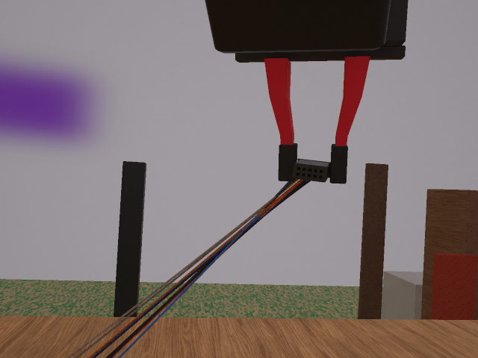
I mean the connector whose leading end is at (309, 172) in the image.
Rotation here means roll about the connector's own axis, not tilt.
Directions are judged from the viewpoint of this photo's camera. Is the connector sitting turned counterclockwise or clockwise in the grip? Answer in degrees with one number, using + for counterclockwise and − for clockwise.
-5
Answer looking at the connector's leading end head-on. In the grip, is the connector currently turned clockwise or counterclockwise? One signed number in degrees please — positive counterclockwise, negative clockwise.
-5
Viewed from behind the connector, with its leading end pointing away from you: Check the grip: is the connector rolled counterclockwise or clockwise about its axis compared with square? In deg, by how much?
Counterclockwise, 5°
